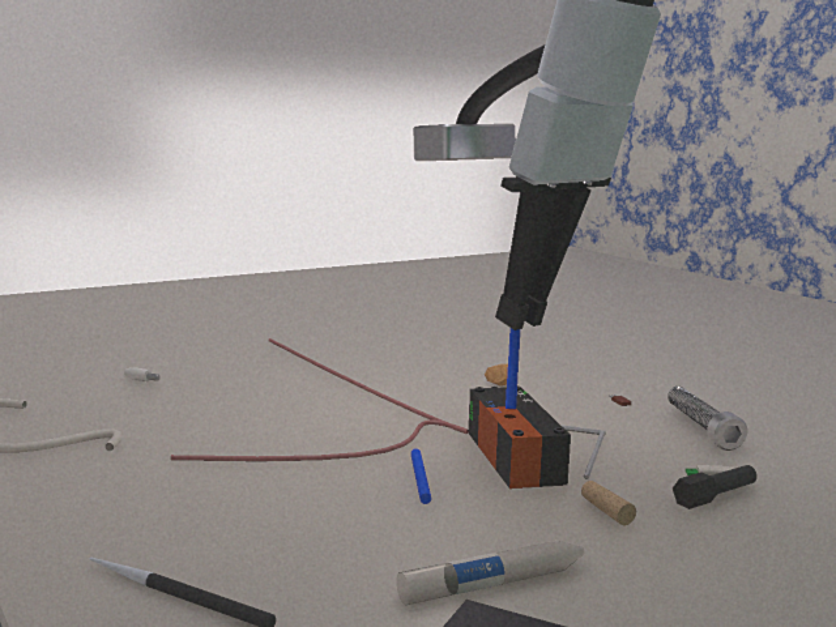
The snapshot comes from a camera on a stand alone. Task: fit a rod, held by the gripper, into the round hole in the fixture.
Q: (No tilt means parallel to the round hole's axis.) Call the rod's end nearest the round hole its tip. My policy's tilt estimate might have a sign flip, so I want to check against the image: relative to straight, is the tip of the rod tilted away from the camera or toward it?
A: The tip is tilted toward the camera.
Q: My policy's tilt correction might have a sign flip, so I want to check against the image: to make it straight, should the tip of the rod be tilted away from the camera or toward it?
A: The tip should be tilted away from the camera.
